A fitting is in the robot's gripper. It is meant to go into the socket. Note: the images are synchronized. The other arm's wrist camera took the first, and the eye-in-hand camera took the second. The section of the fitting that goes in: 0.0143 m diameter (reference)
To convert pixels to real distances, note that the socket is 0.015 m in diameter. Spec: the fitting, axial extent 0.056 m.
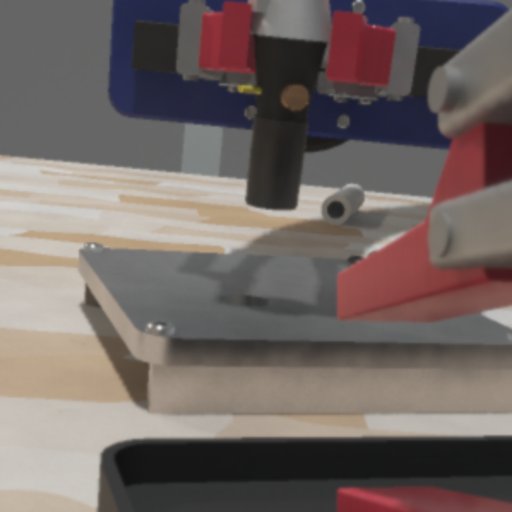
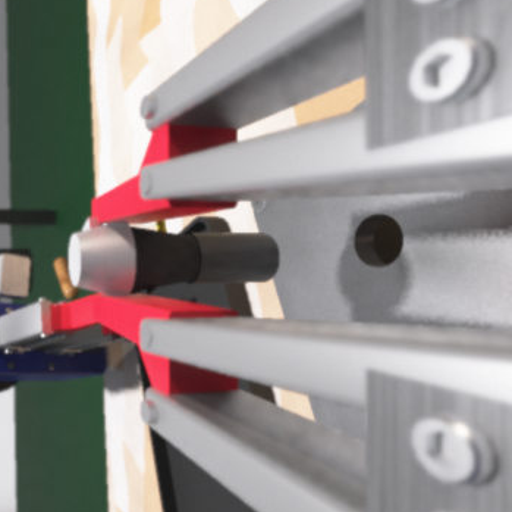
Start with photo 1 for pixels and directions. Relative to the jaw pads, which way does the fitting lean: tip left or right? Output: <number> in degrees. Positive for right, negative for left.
-0.7

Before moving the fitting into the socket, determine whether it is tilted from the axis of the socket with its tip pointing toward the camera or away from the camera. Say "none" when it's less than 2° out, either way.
away

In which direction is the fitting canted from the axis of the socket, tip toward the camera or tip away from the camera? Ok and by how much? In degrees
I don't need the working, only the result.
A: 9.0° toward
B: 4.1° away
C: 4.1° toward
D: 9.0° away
B

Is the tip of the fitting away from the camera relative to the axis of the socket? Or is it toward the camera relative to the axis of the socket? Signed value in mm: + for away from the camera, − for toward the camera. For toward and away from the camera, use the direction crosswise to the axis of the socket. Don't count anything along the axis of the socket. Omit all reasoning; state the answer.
-9.8

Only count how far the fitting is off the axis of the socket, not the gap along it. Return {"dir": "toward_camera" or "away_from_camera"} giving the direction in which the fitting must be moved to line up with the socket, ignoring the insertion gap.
{"dir": "away_from_camera"}

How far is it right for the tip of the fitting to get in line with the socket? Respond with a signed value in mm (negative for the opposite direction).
-4.0
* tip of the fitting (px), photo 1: (270,205)
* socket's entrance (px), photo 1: (246,300)
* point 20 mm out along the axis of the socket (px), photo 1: (253,231)
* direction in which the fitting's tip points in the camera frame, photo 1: [-0.10, 0.92, 0.38]
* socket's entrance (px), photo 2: (377,240)
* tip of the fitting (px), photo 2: (264,257)
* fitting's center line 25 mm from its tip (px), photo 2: (181,258)
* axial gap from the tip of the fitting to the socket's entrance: 28.7 mm
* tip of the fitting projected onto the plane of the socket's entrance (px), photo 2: (348,257)
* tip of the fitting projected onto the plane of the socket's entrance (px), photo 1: (259,309)

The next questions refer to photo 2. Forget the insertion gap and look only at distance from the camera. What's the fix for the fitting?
Move it toward the camera.

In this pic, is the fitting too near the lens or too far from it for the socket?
Too far

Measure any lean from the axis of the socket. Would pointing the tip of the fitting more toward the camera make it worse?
Yes

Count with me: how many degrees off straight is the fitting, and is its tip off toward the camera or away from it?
4.1 degrees, toward the camera.
